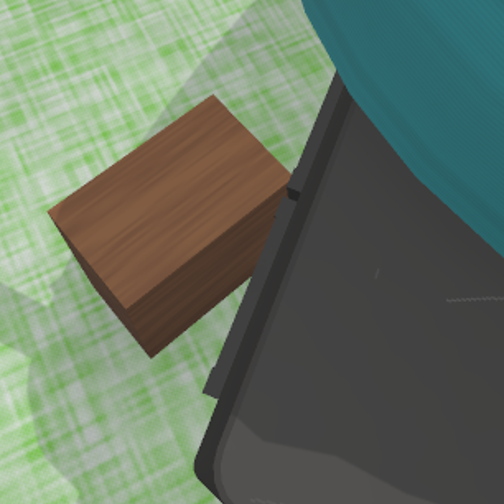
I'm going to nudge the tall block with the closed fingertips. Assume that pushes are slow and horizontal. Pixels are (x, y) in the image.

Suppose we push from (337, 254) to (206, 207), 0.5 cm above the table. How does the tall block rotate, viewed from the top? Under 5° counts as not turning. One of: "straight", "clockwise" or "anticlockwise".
anticlockwise
